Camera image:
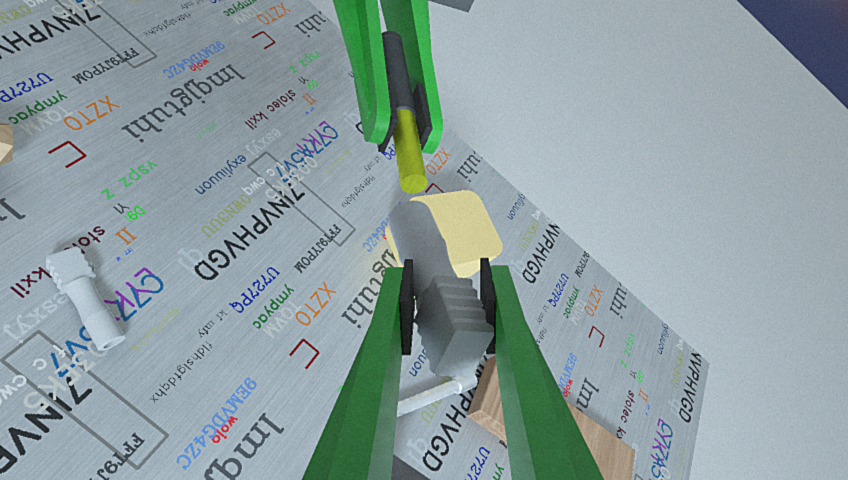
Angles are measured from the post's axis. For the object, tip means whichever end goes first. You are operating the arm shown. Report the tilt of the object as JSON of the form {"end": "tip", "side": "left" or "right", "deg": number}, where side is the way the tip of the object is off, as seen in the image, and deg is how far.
{"end": "tip", "side": "left", "deg": 8}
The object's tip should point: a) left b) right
b
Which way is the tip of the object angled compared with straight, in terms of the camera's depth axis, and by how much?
Away from the camera, 12°
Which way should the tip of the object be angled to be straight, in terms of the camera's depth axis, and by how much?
Toward the camera, 12°
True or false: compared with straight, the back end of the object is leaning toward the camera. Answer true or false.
true
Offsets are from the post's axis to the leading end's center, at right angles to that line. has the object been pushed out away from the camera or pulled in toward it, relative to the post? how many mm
pushed out away from the camera, 1.2 mm
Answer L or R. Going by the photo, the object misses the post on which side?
L
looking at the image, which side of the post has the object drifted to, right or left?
left
